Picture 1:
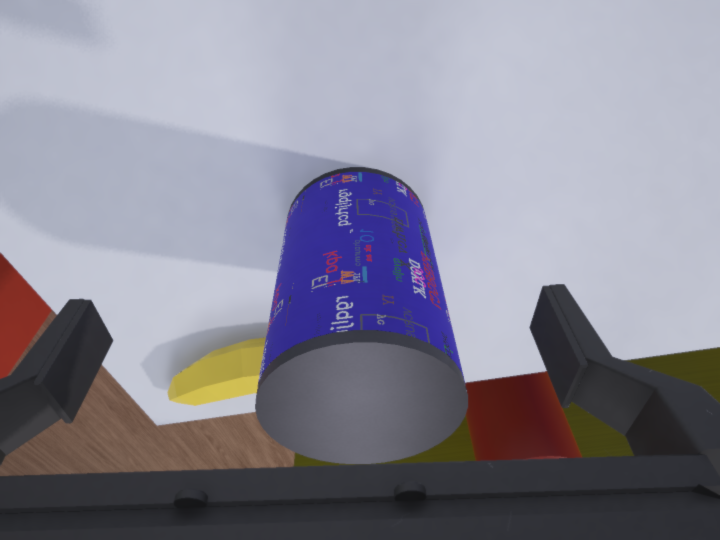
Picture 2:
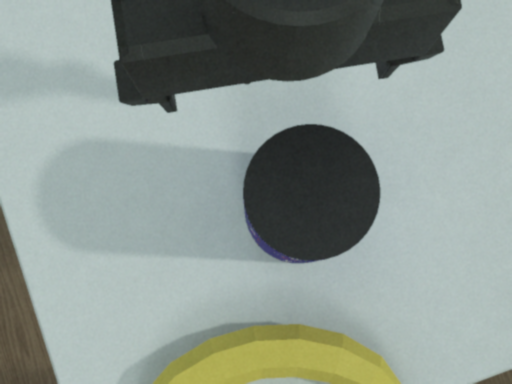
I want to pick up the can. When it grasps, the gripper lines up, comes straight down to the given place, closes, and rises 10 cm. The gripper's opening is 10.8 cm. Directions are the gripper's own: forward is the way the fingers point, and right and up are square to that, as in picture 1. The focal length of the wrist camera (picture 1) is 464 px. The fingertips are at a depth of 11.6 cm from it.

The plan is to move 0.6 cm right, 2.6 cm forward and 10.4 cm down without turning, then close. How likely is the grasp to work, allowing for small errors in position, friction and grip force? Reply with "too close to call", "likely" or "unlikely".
unlikely

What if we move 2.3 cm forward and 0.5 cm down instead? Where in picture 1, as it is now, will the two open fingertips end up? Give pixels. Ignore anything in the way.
[141, 272] and [506, 261]

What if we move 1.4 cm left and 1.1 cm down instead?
[68, 350] and [474, 338]
